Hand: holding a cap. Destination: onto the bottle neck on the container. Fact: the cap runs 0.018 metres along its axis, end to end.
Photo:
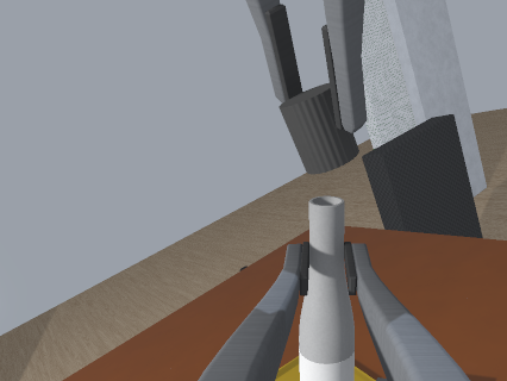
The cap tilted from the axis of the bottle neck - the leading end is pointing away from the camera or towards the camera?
away

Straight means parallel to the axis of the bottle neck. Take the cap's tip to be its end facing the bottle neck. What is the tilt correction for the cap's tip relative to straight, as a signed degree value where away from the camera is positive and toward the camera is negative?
-5°

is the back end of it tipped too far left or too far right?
left
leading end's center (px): (332, 160)
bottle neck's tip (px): (326, 200)
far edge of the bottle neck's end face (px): (326, 195)
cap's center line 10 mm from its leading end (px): (318, 126)
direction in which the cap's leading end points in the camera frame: [0.37, 0.82, 0.44]
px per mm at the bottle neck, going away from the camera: 1.0
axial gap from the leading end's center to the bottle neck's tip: 12 mm
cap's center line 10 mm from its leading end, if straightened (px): (332, 122)
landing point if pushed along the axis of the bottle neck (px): (332, 202)
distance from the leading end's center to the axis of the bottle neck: 2 mm
